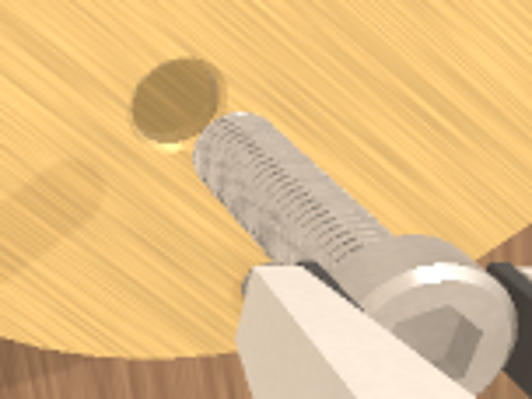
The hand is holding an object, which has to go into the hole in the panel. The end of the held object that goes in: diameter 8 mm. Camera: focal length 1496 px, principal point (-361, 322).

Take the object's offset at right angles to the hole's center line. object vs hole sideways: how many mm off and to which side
1 mm, right
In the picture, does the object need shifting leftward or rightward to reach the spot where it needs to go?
It needs shifting leftward.
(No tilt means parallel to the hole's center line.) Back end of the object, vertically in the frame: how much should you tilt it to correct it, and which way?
2°, down
